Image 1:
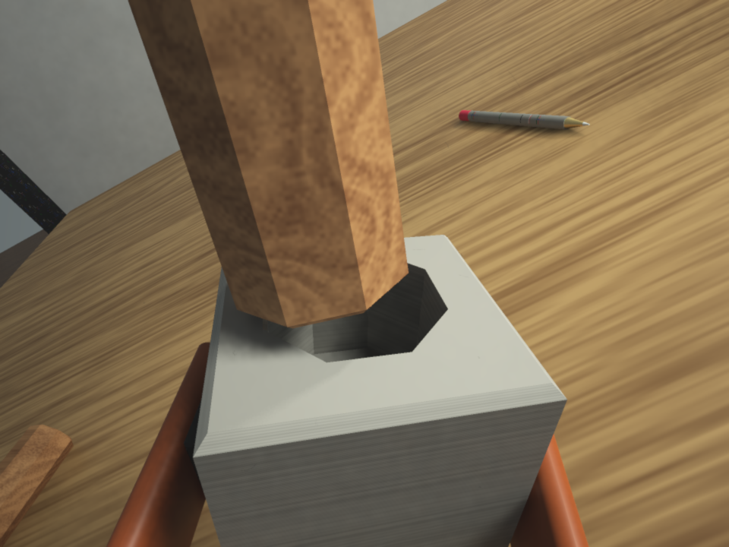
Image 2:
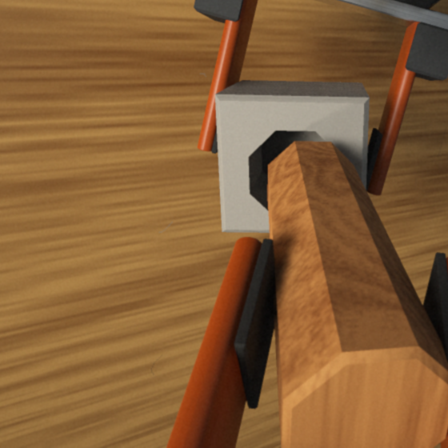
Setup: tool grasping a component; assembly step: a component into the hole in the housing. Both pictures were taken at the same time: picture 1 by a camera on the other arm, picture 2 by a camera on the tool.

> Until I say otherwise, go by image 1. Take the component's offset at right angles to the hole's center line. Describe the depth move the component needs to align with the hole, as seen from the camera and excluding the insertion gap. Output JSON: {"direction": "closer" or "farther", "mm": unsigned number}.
{"direction": "farther", "mm": 0.9}
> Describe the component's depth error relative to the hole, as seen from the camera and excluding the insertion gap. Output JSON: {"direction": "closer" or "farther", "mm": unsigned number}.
{"direction": "closer", "mm": 0.9}
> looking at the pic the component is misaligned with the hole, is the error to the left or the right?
to the left
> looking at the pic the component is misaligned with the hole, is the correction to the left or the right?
to the right
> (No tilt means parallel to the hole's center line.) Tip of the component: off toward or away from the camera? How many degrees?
Toward, 5.8°
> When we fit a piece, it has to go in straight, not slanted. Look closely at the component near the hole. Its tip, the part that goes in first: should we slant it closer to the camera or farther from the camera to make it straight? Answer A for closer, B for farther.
B
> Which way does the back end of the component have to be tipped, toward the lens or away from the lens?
Toward the lens
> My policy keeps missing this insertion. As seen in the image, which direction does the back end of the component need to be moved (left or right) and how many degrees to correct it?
Right, 10.1 degrees
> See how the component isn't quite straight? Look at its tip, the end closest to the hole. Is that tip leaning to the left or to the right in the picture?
Right
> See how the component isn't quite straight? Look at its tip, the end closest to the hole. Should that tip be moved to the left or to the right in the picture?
Left
